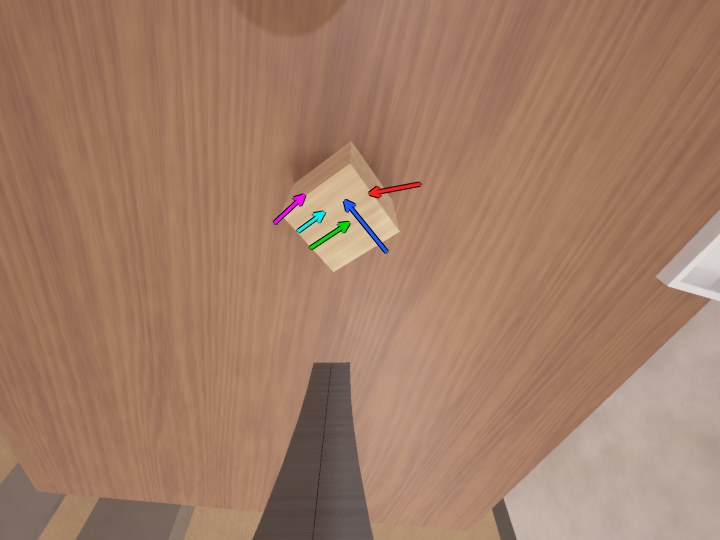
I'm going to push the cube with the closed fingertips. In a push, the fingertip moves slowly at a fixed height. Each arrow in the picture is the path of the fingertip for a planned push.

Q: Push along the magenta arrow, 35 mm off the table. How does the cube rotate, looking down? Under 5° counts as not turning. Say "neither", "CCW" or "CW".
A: CW
